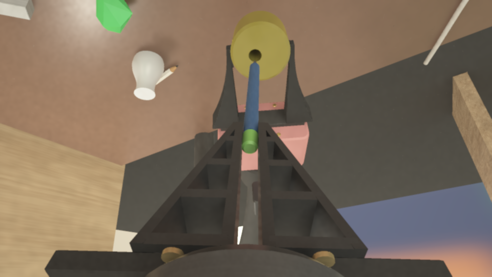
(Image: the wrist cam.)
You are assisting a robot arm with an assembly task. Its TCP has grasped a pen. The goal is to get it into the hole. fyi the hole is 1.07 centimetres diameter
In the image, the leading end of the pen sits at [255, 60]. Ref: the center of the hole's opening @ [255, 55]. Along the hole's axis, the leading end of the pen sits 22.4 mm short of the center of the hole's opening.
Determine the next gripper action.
Move the pen 4 mm away from the viewer. Then guide it straight in.
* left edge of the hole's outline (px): [248, 55]
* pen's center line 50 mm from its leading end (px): [253, 88]
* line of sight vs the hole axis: 20°
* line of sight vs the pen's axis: 19°
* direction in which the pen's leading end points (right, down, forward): [0.05, -0.56, 0.83]
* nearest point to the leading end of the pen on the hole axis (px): [255, 65]
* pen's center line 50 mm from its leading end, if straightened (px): [254, 90]
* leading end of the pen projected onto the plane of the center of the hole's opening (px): [255, 51]
